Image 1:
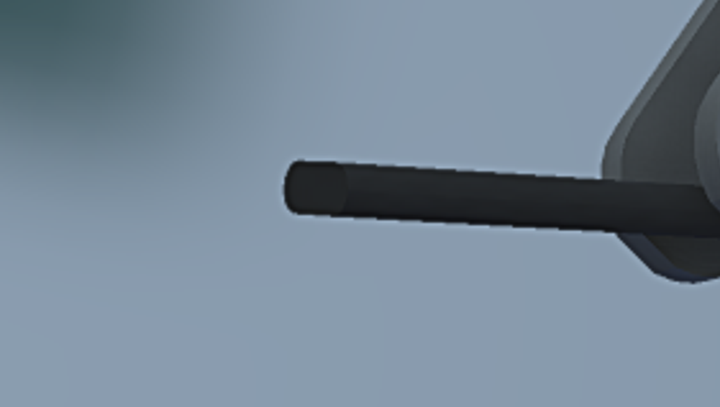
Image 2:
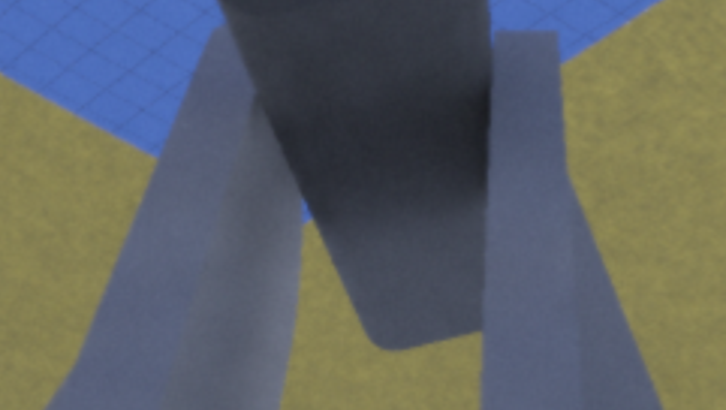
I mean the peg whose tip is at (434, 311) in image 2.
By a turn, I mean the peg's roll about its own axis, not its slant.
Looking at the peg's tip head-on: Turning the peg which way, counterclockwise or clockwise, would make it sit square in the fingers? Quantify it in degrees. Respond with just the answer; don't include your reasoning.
Counterclockwise, 15.1°
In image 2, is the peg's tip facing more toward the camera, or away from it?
Away
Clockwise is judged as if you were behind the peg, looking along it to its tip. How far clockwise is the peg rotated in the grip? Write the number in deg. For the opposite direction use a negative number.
-15.1
